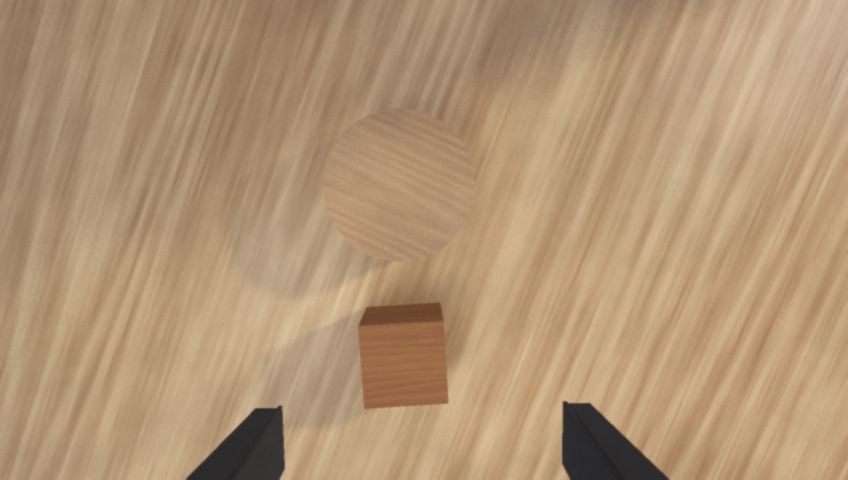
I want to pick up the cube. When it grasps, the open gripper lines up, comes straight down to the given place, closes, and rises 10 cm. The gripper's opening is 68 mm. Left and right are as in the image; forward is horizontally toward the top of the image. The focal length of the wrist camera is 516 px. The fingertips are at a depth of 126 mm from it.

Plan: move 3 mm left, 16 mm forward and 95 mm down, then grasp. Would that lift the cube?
No.

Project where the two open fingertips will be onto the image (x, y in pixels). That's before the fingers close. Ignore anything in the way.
[334, 294] and [494, 292]

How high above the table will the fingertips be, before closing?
17 mm

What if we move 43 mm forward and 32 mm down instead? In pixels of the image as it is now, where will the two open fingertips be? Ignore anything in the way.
[308, 247] and [536, 243]

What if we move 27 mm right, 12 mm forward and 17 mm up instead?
[389, 416] and [711, 411]

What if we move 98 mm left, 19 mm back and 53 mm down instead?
[43, 418] and [239, 414]

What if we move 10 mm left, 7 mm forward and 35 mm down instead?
[279, 363] and [499, 359]

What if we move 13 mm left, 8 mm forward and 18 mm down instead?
[254, 378] and [499, 374]

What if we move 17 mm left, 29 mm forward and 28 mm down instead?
[249, 296] and [482, 293]

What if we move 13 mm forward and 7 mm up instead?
[274, 395] and [572, 390]

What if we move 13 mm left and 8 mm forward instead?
[229, 405] and [509, 401]
